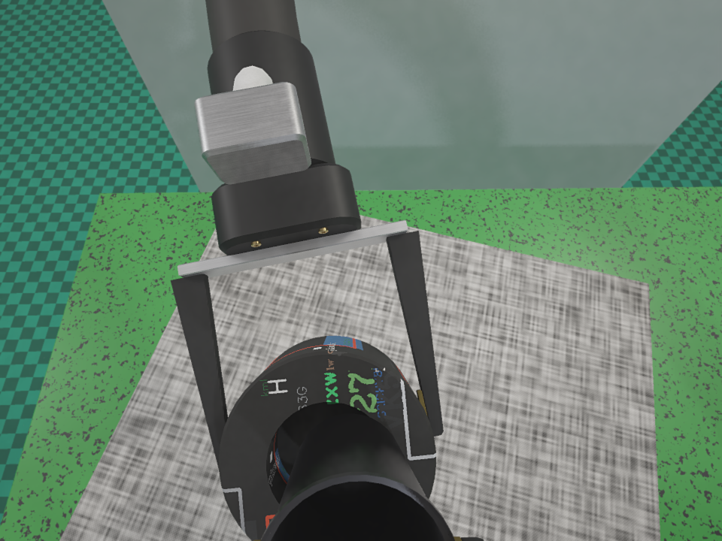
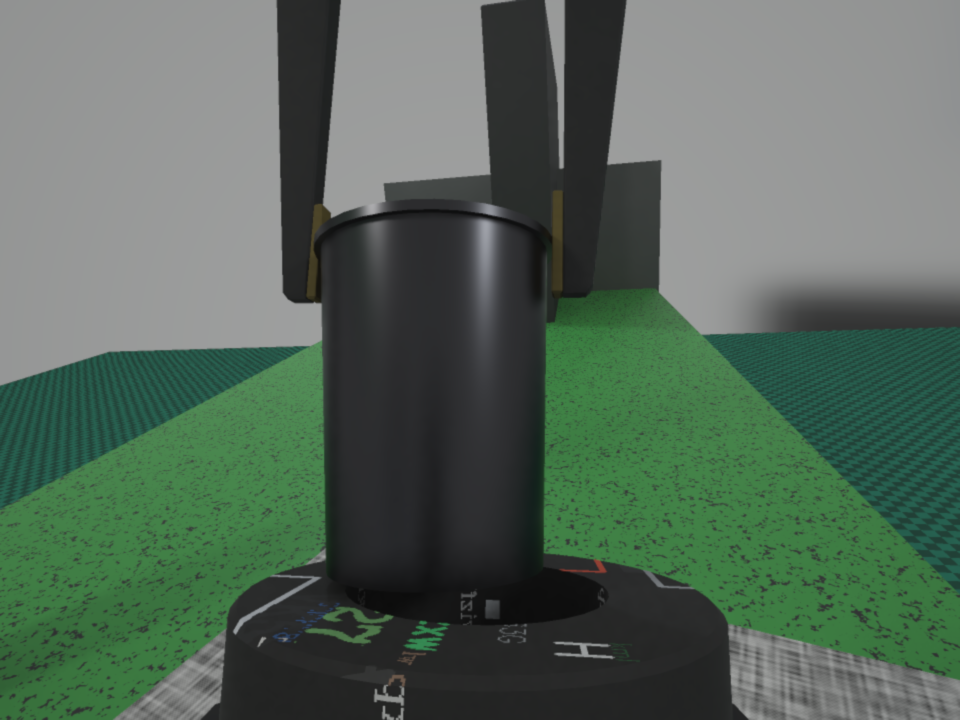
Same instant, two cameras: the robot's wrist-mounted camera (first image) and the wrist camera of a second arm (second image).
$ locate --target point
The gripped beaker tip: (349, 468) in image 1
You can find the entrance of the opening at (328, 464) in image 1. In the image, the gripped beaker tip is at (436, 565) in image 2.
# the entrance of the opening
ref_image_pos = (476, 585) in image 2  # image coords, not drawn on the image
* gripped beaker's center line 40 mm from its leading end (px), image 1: (353, 519)
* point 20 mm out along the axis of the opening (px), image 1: (326, 486)
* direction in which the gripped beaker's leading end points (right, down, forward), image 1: [-0.05, 0.04, 1.00]
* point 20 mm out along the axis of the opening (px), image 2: (478, 488)
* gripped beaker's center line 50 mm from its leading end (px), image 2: (435, 335)
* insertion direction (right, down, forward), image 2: [-0.02, 0.99, -0.16]
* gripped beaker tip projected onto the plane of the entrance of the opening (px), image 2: (435, 583)
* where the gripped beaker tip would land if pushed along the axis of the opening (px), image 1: (349, 464)
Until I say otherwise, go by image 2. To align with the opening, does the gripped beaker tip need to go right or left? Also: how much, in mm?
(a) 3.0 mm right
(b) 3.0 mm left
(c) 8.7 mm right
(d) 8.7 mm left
c
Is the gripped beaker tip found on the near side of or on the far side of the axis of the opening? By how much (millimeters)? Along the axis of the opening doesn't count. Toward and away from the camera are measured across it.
far side, 2.0 mm
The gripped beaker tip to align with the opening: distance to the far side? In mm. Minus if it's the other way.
-2.0
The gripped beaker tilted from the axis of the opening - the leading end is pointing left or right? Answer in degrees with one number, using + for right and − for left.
2
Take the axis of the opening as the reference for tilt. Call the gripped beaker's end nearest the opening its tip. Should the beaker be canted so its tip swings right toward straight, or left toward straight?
Left
